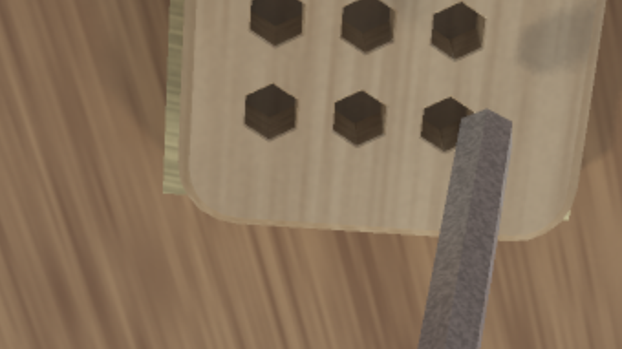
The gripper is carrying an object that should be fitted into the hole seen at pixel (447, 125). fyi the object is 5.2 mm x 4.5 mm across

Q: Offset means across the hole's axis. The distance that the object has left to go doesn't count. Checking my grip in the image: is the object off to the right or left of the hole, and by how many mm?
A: Right, 3 mm
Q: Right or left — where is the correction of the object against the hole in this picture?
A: Left
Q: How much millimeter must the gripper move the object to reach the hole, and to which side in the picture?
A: 3 mm to the left
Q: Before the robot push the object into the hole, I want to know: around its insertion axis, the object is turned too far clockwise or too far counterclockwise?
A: Too far counterclockwise
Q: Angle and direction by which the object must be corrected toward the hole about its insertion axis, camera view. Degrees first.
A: 6° clockwise
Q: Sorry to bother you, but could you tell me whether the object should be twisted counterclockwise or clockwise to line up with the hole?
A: Clockwise
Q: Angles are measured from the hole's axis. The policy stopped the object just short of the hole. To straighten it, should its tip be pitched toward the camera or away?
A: Its tip should be pitched away from the camera.
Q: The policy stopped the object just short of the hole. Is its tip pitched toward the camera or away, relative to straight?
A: Its tip is pitched toward the camera.
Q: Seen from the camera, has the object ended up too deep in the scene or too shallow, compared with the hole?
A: Too shallow
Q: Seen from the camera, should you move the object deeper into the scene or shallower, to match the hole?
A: Deeper
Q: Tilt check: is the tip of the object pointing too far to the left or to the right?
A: right
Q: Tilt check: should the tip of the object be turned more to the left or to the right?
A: left
